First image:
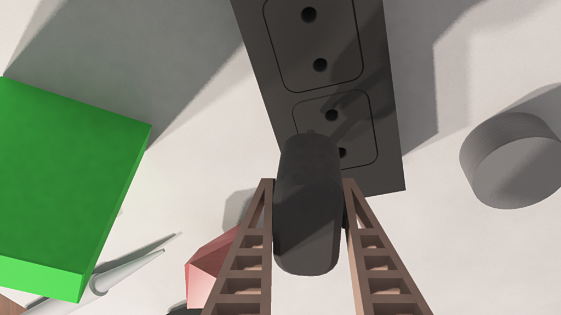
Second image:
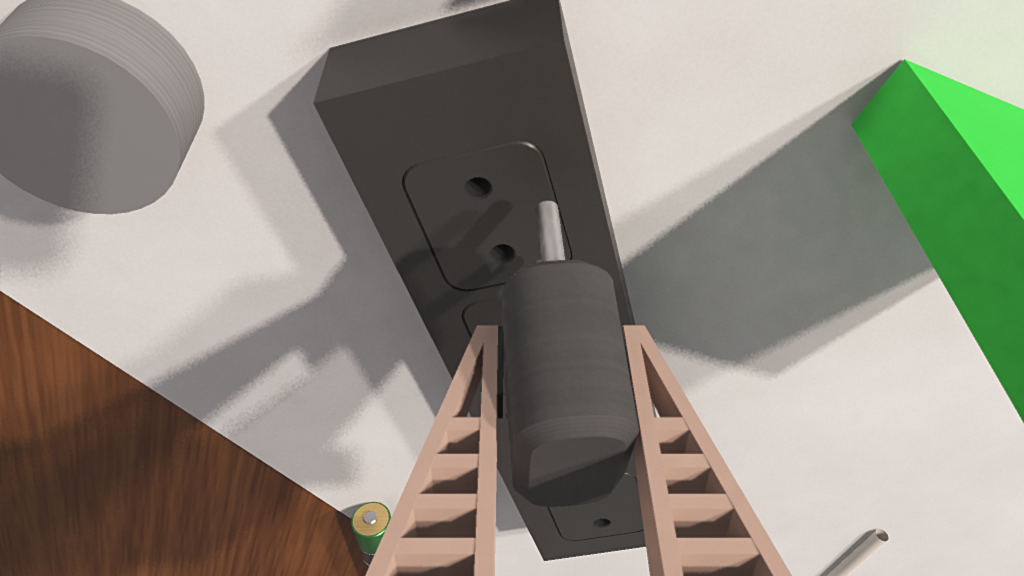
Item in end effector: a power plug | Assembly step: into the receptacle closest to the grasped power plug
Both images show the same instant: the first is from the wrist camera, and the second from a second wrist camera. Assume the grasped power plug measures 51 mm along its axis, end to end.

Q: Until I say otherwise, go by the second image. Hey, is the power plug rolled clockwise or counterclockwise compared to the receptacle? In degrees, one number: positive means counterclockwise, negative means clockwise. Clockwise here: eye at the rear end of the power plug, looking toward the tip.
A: -15
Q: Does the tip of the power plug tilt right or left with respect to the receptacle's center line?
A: left
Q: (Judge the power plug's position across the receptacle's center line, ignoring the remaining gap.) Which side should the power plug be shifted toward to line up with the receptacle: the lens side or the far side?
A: the far side
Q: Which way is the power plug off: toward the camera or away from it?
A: Toward the camera, 3.6 mm.
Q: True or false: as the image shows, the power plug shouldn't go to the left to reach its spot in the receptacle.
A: False
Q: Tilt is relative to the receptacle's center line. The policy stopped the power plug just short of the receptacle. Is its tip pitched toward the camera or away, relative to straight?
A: Its tip is pitched toward the camera.
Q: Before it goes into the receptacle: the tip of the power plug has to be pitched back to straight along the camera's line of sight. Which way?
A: Away from the lens
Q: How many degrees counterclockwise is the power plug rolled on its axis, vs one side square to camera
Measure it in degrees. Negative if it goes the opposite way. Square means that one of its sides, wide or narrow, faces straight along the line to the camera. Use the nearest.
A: -7
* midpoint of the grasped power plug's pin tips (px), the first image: (309, 156)
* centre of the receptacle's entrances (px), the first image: (336, 134)
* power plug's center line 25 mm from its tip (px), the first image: (308, 187)
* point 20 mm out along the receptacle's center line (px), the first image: (341, 165)
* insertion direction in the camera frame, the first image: [0.02, -0.61, 0.79]
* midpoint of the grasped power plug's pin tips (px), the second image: (544, 236)
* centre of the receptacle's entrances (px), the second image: (490, 222)
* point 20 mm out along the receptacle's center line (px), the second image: (490, 287)
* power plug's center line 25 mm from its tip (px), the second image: (557, 342)
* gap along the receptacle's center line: 9.3 mm
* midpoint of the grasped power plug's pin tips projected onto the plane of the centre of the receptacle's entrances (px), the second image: (542, 207)
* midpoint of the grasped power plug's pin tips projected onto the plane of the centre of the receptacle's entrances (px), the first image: (308, 142)
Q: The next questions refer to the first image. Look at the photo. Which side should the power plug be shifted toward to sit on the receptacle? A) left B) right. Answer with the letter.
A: B
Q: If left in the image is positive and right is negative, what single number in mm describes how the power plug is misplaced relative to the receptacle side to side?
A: +11.5 mm
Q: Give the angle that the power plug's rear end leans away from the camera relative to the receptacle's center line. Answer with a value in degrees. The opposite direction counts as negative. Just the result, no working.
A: -12
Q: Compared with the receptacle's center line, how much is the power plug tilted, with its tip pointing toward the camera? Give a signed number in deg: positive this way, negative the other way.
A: -12
